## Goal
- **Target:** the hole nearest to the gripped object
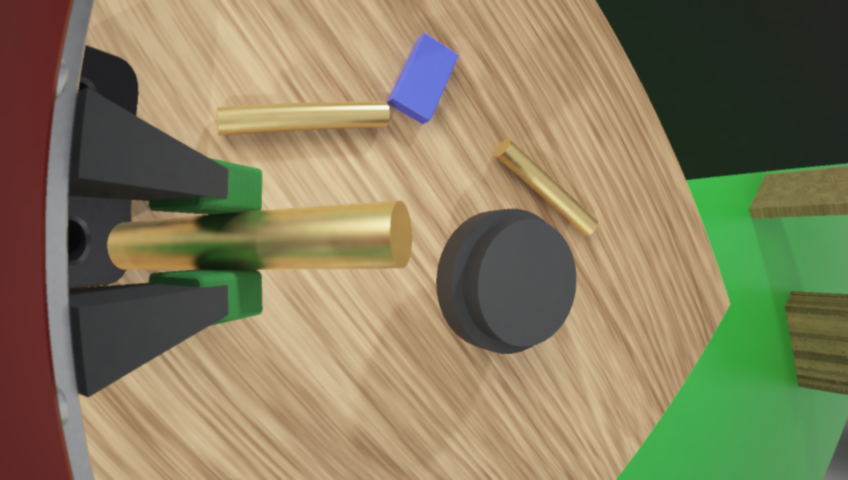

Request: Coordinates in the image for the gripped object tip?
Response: (125, 246)

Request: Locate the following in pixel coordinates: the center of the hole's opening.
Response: (72, 240)

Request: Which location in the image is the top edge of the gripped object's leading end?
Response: (125, 222)

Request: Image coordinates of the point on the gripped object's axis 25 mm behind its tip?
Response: (202, 242)

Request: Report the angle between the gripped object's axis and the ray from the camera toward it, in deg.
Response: 37.7 degrees

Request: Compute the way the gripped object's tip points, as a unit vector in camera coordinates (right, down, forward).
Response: [-0.96, 0.03, 0.29]

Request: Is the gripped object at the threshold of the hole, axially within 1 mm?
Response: no

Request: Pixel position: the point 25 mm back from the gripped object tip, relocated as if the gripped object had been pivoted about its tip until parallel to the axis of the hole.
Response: (201, 245)

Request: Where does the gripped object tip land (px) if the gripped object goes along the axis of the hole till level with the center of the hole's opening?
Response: (73, 246)

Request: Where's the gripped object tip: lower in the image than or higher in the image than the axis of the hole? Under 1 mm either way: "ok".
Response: lower

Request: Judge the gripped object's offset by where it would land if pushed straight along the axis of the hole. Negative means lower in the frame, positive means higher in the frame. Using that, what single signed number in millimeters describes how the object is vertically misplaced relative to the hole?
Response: -1 mm

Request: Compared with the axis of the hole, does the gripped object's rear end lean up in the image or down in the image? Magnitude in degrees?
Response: up, 1.2 degrees
